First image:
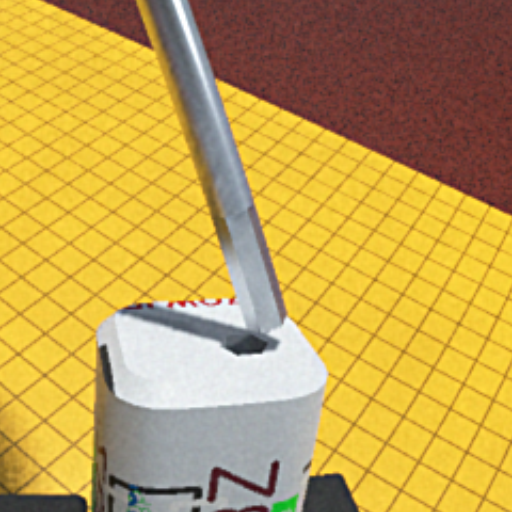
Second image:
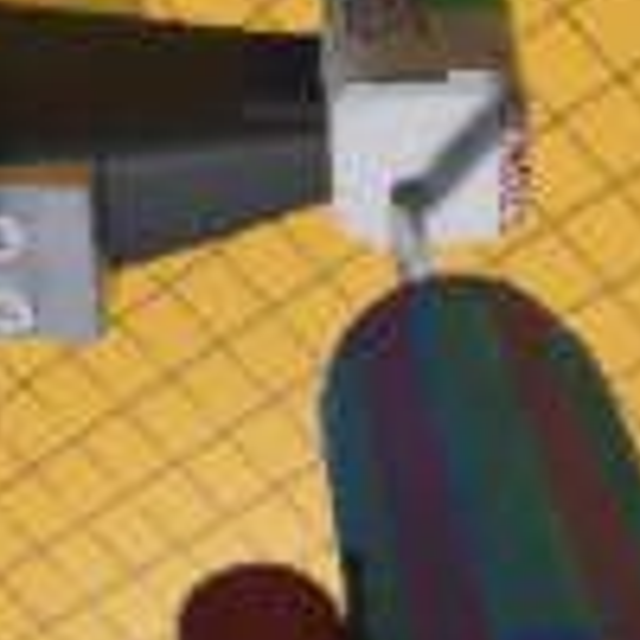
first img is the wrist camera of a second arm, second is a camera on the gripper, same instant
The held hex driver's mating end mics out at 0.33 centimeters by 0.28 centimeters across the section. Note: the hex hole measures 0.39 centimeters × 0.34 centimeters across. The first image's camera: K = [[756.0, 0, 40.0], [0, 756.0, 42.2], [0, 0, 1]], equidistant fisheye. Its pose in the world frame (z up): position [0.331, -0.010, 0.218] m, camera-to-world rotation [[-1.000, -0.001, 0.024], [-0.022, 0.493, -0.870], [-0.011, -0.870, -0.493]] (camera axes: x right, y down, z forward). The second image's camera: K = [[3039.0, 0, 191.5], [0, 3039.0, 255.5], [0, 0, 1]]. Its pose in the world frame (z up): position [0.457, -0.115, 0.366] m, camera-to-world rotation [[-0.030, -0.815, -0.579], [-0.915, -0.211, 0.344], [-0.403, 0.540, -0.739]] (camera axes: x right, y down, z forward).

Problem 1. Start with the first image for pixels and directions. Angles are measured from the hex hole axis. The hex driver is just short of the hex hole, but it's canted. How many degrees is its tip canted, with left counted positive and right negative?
-19°
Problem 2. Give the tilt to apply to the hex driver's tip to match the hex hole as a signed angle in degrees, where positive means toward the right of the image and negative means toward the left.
-19°
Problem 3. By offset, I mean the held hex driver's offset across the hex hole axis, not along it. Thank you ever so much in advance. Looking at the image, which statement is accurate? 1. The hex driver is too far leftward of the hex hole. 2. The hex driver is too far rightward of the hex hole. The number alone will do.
2
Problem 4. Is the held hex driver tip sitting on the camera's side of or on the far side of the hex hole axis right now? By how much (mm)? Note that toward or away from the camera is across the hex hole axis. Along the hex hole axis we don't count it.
0 mm
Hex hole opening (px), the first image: (244, 344)
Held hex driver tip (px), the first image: (267, 323)
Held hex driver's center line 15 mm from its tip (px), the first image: (210, 142)
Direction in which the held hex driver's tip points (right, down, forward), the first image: [0.35, 0.94, 0.07]
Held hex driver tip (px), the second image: (404, 224)
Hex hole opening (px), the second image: (410, 195)
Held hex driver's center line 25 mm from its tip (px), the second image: (428, 309)
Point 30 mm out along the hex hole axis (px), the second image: (436, 424)
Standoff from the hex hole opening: 2 mm
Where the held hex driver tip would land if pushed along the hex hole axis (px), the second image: (402, 210)
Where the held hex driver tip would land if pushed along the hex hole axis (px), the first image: (265, 346)
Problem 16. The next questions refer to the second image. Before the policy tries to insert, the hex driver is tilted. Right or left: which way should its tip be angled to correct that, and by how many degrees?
Right, 2 degrees
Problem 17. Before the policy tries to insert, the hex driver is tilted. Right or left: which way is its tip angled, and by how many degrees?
Left, 2 degrees
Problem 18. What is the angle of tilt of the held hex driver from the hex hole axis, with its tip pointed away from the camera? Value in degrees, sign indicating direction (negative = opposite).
20
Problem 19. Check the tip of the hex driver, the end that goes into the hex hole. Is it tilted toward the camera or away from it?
Away from it
